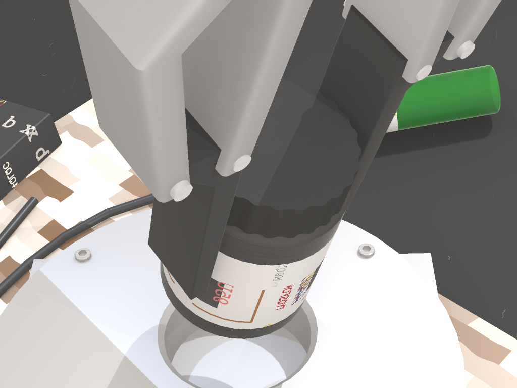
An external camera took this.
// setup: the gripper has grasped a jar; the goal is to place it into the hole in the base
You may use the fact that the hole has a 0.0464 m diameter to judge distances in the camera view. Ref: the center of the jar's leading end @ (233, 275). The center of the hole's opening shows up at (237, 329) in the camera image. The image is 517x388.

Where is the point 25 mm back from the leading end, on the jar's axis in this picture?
(249, 228)

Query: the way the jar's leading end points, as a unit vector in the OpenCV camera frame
[-0.19, 0.58, 0.79]

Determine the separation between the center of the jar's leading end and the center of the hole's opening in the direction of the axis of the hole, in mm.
25

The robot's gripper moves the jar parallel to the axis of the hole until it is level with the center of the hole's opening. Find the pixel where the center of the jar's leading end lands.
(237, 330)

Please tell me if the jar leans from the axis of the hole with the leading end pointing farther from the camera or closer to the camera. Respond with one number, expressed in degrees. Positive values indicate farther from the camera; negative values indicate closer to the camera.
13

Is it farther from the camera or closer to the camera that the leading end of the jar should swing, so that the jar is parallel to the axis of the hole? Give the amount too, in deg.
13° closer

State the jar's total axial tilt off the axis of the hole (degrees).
17
